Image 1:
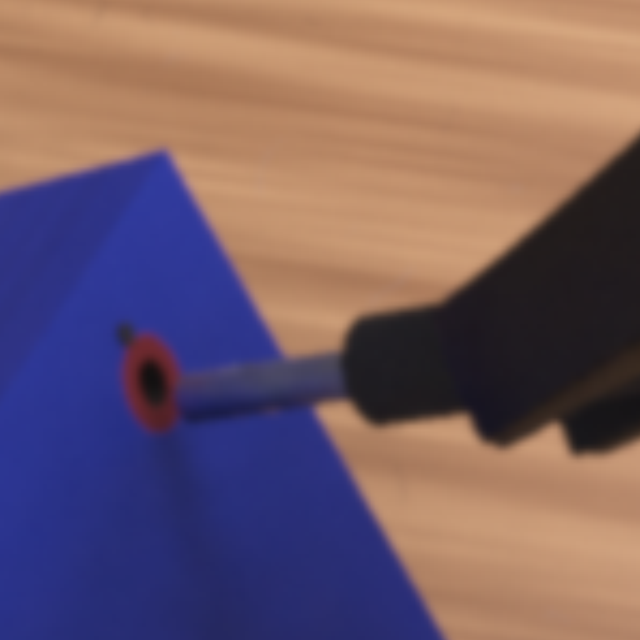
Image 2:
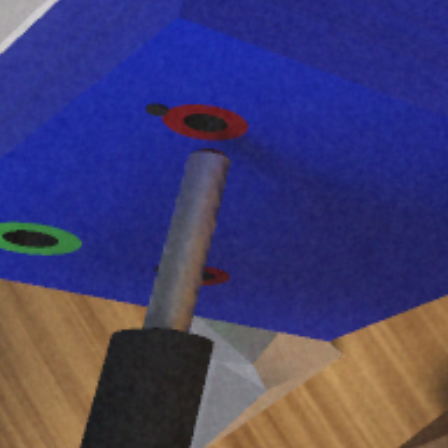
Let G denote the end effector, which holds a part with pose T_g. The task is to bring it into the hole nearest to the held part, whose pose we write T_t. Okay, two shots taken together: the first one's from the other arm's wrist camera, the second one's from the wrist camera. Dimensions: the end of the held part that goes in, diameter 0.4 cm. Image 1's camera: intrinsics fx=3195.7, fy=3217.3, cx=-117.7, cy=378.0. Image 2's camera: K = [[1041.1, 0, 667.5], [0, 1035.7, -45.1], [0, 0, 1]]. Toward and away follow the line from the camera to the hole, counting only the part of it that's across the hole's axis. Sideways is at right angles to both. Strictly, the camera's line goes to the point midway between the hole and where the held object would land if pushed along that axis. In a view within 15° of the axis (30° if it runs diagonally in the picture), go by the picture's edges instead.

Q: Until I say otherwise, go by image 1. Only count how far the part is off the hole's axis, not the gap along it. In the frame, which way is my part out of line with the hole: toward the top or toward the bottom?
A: bottom
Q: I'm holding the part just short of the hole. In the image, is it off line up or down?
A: down
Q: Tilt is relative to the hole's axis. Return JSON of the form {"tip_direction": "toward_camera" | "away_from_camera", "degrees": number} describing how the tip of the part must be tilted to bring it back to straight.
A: {"tip_direction": "toward_camera", "degrees": 3}
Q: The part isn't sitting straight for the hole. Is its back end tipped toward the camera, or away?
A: Toward
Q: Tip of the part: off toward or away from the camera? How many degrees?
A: Away, 3°
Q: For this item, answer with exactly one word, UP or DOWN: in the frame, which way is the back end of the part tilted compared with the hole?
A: DOWN
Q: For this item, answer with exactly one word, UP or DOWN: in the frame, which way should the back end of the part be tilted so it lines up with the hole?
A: UP
